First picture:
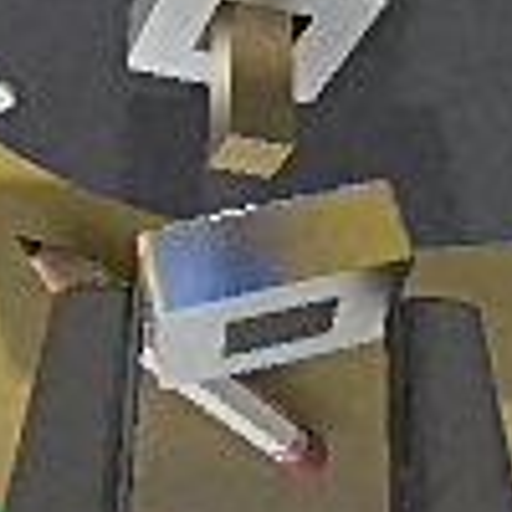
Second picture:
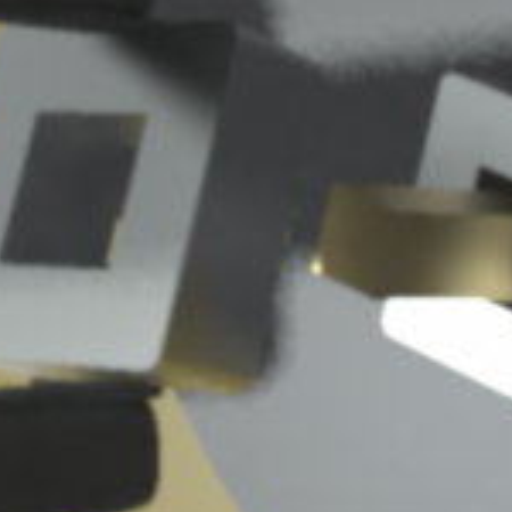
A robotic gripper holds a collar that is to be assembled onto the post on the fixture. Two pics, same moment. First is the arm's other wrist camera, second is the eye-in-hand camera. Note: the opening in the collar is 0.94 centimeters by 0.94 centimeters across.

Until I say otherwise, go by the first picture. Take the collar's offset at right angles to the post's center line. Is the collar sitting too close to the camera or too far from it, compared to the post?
Too close
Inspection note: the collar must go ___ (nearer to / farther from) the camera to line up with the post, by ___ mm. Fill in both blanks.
Farther from, 3.1 mm
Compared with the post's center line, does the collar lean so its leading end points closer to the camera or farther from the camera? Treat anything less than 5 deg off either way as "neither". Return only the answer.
neither
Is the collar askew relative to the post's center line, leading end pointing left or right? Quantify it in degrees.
15 deg left
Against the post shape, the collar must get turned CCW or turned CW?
CW
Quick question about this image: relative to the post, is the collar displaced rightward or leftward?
It's displaced rightward.
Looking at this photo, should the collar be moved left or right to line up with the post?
It should be moved left.
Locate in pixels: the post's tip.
(250, 156)
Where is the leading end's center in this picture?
(259, 251)
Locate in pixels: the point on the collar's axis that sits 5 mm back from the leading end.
(274, 307)
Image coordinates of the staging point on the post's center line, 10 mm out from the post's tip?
(248, 258)
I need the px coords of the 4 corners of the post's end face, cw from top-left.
(229, 134), (293, 147), (270, 177), (207, 166)
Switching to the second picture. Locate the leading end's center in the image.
(171, 222)
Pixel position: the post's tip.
(354, 241)
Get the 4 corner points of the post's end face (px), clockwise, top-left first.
(332, 181), (397, 210), (375, 301), (312, 270)
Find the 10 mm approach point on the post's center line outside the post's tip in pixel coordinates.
(218, 237)
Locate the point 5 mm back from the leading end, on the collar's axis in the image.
(99, 198)
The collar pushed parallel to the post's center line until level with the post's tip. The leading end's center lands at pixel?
(320, 228)
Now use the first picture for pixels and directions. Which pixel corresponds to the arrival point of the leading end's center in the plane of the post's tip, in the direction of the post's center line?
(260, 140)
